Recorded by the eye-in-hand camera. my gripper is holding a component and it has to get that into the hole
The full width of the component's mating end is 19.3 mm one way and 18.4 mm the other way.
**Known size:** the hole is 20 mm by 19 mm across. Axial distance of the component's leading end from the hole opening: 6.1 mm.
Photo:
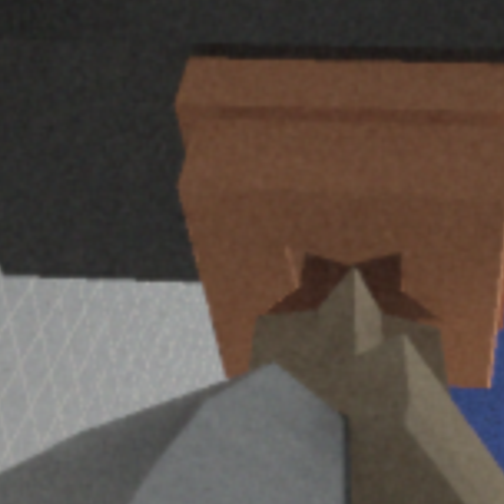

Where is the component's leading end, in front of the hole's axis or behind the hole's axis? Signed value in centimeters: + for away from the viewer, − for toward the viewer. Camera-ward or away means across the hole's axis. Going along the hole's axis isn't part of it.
0.0
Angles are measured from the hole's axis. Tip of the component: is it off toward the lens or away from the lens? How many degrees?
Away from the lens, 19°
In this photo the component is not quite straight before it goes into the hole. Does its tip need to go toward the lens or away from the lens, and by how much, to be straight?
Toward the lens, 19°
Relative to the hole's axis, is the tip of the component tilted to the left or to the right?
left
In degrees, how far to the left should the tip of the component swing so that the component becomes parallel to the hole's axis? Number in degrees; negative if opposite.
-4
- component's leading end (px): (345, 346)
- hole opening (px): (350, 300)
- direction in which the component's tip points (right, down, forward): [-0.02, -0.48, 0.88]
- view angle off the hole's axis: 53°
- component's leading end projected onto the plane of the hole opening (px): (350, 300)
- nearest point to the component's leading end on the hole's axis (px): (345, 346)
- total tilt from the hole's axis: 19°
